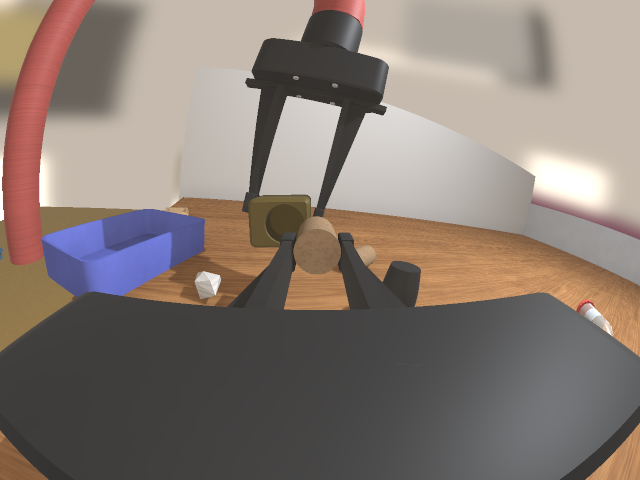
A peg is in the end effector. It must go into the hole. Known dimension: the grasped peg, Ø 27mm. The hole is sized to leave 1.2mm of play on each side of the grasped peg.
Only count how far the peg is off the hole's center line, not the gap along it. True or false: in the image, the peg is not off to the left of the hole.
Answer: True
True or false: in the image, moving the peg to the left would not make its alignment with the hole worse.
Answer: True
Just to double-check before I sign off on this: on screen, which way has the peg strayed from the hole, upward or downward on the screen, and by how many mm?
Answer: Downward, 7 mm
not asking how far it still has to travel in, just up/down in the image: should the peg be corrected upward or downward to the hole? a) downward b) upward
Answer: b
